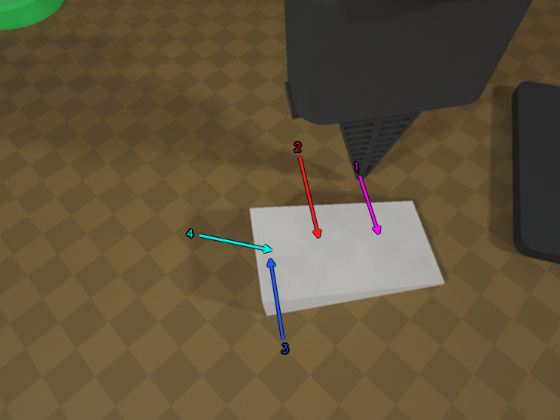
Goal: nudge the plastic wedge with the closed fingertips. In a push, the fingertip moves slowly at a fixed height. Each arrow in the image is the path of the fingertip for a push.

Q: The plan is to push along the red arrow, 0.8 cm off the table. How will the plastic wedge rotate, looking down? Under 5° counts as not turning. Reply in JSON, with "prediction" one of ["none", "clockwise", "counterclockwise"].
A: {"prediction": "none"}

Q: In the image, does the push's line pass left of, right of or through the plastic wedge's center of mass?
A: Through it

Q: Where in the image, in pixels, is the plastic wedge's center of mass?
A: (323, 253)

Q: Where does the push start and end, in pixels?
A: From (299, 157) to (318, 236)
